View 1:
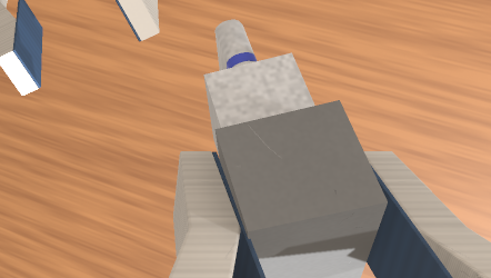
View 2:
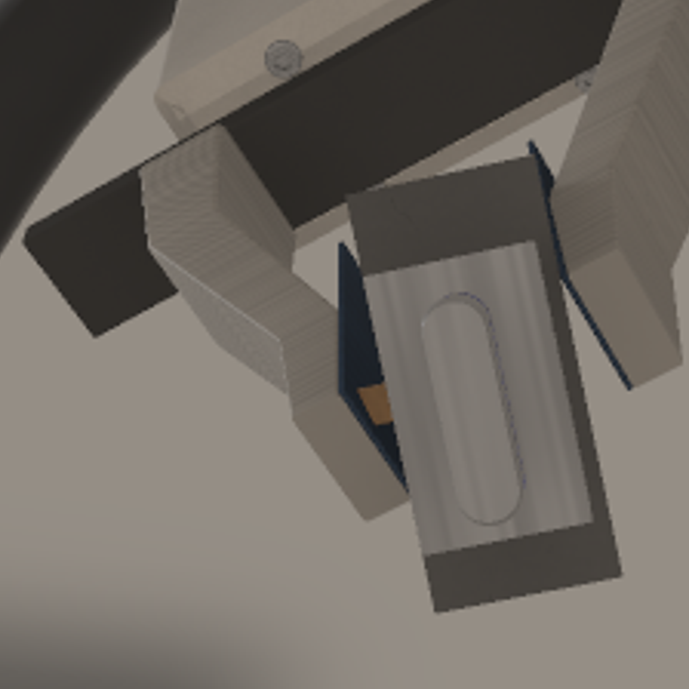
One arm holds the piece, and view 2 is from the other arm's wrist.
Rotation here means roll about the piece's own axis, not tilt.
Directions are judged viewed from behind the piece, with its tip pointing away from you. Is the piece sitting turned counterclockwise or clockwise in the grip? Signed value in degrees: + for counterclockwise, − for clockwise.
16
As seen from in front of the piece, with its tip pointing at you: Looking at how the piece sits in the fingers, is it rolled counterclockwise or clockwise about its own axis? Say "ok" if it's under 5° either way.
Clockwise
